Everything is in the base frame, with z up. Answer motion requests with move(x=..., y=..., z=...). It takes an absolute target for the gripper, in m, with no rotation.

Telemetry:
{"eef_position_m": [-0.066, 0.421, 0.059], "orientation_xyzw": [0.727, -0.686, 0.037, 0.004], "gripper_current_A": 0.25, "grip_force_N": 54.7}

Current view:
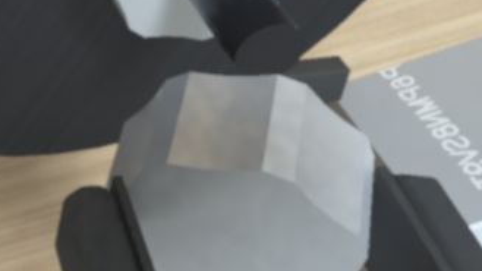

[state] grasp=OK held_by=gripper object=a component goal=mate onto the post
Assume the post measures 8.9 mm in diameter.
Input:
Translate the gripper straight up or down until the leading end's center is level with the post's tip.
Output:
move(x=-0.066, y=0.421, z=0.048)
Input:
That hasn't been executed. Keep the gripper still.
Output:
move(x=-0.066, y=0.421, z=0.059)
